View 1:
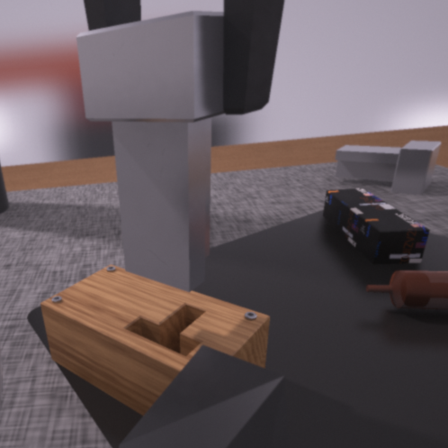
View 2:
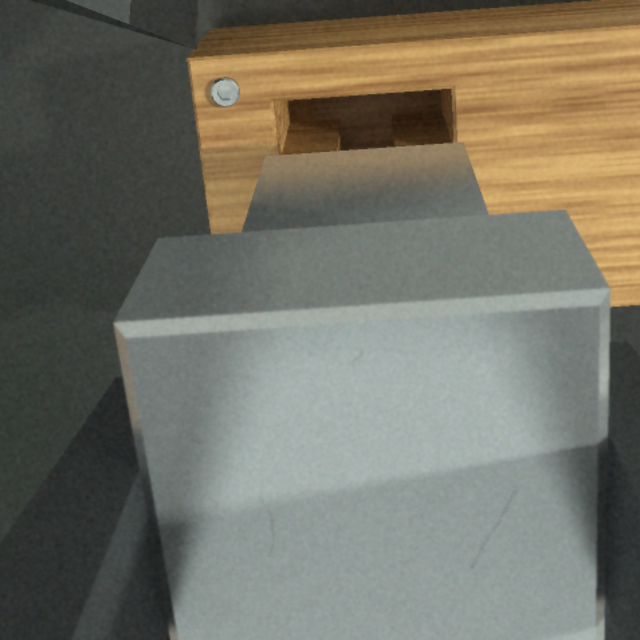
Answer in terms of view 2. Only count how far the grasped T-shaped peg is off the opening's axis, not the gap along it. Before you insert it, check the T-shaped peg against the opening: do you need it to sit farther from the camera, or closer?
Closer
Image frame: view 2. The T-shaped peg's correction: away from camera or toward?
Toward the camera.
